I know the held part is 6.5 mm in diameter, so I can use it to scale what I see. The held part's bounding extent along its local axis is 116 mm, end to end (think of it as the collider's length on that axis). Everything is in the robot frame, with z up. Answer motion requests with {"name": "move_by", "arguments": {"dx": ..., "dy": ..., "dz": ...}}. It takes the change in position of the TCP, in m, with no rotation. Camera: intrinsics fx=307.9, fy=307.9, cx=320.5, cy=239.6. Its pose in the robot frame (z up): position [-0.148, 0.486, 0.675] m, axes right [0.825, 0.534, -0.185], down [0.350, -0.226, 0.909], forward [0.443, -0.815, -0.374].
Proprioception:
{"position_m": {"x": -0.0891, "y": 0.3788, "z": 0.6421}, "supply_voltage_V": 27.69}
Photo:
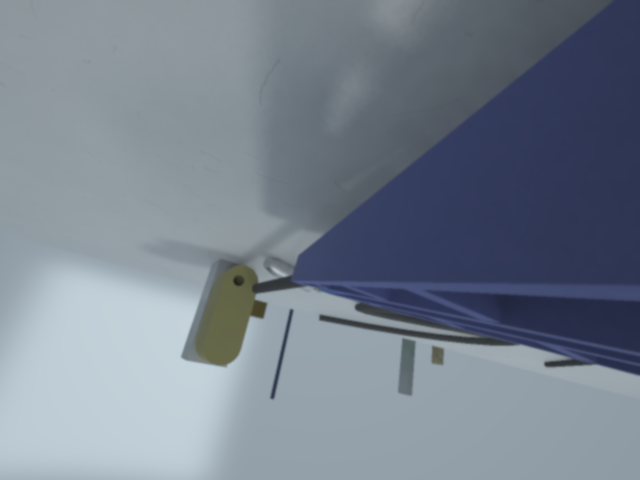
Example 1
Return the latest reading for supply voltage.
27.69 V
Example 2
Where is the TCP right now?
{"x": -0.0891, "y": 0.3788, "z": 0.6421}
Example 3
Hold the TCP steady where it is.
{"name": "move_by", "arguments": {"dx": 0.0000, "dy": 0.0000, "dz": 0.0000}}
